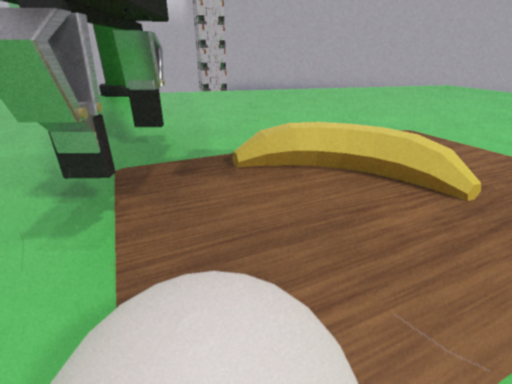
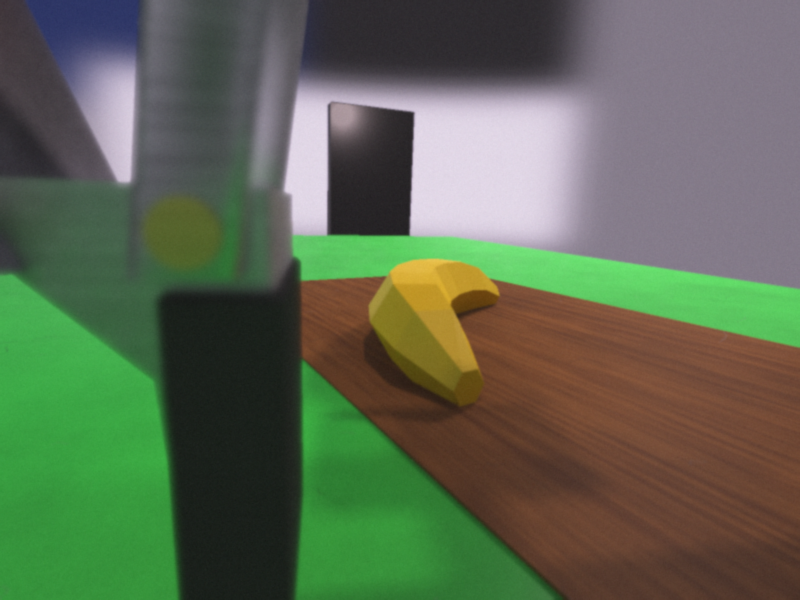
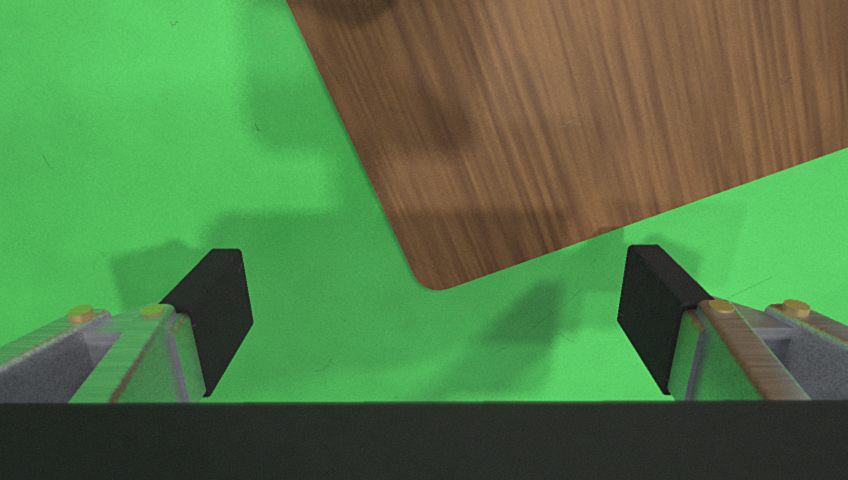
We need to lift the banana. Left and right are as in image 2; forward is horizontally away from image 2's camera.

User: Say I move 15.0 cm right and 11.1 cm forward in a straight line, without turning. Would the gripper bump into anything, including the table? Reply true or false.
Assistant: true
